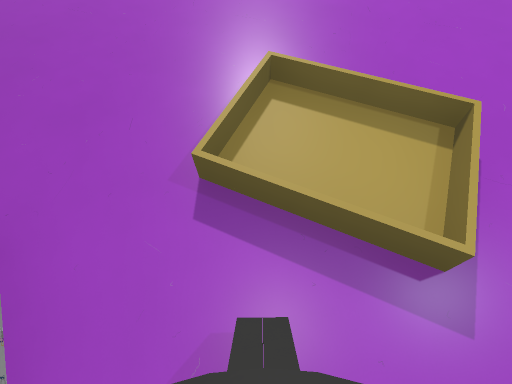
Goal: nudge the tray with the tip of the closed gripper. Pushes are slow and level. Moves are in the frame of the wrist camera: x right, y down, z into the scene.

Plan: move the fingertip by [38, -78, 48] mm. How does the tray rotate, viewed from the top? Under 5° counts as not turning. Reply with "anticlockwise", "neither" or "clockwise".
neither
